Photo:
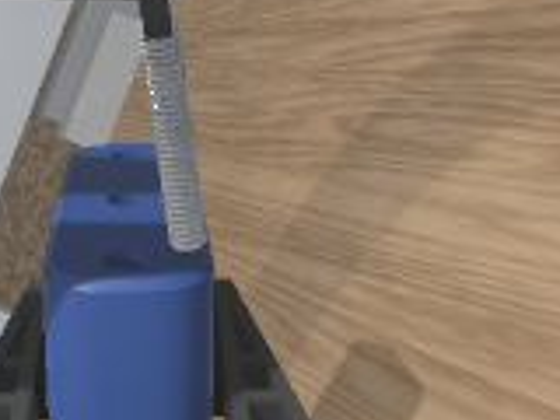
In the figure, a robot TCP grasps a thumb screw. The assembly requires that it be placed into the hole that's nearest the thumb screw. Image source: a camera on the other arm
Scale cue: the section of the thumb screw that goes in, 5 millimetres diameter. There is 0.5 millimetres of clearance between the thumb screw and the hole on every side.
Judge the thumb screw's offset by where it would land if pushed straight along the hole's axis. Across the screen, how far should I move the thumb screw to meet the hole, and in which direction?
8.5 mm to the left
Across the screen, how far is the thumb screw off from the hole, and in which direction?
8.5 mm to the right
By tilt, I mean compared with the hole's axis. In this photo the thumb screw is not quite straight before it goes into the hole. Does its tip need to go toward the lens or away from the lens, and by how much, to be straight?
Toward the lens, 14°
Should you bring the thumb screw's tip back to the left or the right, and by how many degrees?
The left, 7°
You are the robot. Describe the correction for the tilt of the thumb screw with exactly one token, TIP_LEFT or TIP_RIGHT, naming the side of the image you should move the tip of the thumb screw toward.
TIP_LEFT
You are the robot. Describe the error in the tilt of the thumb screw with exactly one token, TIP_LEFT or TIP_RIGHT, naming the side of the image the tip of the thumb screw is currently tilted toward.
TIP_RIGHT
